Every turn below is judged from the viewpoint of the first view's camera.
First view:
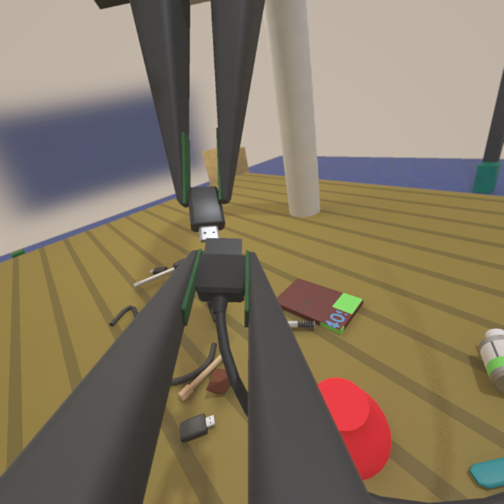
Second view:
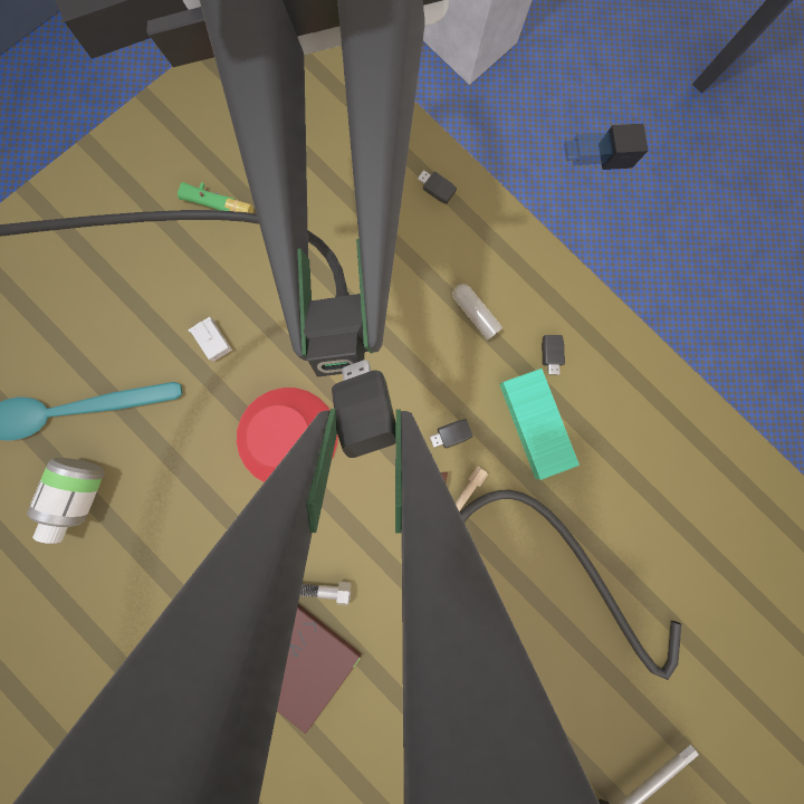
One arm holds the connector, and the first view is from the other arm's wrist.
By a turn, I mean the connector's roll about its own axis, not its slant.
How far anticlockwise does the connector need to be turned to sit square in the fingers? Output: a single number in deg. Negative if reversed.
17.4
